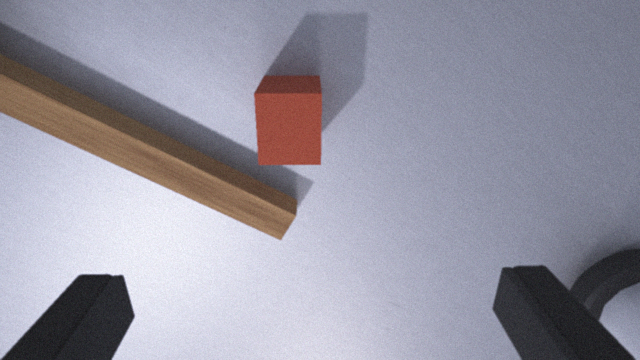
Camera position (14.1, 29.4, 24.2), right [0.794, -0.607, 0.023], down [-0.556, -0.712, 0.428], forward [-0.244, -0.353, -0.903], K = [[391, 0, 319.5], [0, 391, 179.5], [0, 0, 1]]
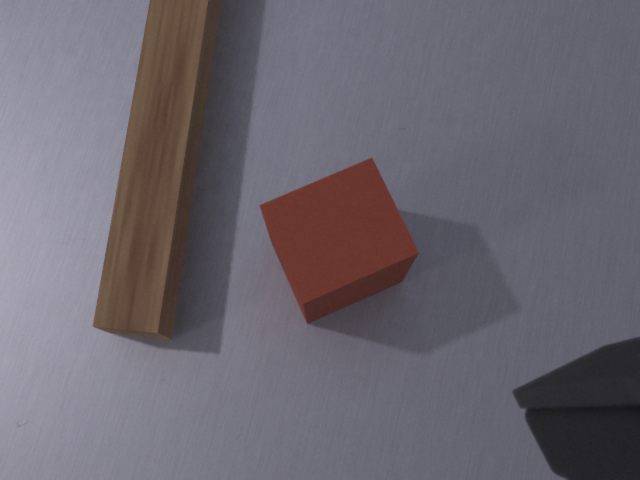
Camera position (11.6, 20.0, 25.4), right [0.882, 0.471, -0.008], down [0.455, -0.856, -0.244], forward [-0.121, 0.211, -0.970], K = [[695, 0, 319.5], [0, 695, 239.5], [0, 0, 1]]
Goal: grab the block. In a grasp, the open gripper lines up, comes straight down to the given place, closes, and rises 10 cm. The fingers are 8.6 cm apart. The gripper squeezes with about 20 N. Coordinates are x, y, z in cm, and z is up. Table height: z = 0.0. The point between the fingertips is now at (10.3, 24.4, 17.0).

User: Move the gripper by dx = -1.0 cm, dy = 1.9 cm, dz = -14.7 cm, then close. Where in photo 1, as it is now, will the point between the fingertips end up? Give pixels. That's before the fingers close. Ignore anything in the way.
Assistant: (278, 101)

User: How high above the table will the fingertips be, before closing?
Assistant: 2.3 cm

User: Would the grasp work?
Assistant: Yes.
